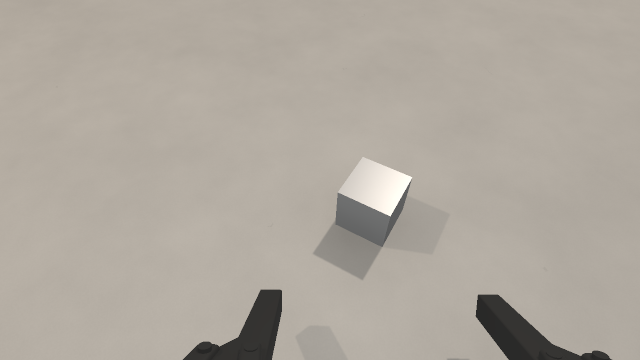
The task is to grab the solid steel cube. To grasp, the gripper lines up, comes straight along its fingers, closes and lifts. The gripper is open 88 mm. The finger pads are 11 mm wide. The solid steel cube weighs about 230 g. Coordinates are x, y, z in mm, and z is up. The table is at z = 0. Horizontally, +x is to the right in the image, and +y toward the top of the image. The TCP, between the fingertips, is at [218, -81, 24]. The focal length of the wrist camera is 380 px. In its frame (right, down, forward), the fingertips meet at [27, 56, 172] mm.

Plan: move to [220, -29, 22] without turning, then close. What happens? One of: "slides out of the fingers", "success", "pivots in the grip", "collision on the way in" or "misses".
slides out of the fingers
